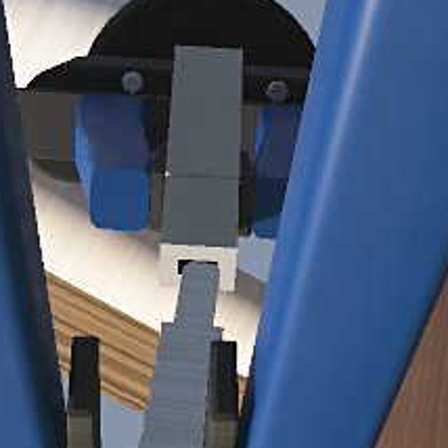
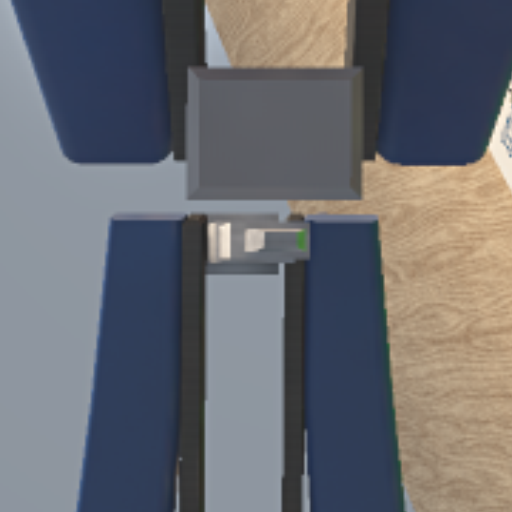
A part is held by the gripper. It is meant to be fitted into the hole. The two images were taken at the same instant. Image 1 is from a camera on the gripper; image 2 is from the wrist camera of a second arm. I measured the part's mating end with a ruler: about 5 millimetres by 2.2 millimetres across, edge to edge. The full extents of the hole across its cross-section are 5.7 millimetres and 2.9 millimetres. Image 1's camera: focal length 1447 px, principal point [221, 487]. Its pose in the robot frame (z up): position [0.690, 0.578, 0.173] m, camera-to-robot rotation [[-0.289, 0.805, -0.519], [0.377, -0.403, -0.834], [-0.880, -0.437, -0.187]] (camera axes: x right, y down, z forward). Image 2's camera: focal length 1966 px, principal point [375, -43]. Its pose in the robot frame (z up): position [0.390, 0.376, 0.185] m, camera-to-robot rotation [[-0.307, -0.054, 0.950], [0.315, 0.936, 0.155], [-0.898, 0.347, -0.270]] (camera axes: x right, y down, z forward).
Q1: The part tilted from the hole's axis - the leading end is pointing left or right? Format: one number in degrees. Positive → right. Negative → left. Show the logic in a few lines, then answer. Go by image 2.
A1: Leading end at [280, 239]
50 mm back along its center line: [249, 242]
If it were straight, that would be at [279, 210]
The difference has a component of 30.1 px left
At about 8.45 px/mm, that's 30.1 / 8.45 = 3.6 mm
Its rear end leans asin(3.6 / 50) = 4° that way, so its leading end points right
So: 4

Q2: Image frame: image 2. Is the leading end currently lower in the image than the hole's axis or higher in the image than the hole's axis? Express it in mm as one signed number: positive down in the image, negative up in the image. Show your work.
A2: Leading end at [280, 239], hole at [275, 124]
Gap along the axis ≈ 11.7 mm
Pushed straight in, it lands at [281, 249]
Its miss has a component of 124.7 px down in the image
Scale that way ≈ 11.53 px/mm
Offset = 124.7 / 11.53 = 10.8 mm
So: 10.8

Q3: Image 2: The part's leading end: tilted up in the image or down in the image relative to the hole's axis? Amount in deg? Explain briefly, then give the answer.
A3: Leading end at [280, 239]
50 mm back along its center line: [249, 242]
If it were straight, that would be at [279, 210]
The difference has a component of 32.3 px down in the image
At about 8.54 px/mm, that's 32.3 / 8.54 = 3.8 mm
Its rear end leans asin(3.8 / 50) = 4° that way, so its leading end points up in the image
So: up, 4°
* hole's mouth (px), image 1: [197, 267]
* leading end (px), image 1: [202, 266]
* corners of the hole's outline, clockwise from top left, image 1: [178, 259], [217, 261], [216, 276], [177, 274]
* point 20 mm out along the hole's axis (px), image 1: [192, 366]
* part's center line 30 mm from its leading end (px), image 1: [177, 419]
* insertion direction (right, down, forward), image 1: [0.02, -0.77, 0.63]
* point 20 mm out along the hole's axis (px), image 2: [275, 122]
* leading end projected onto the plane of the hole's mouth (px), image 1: [205, 210]

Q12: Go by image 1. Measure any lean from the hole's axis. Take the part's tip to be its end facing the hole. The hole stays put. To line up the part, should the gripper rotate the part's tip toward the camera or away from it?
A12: Rotate the tip 4° toward the camera.

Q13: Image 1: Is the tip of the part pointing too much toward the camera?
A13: No
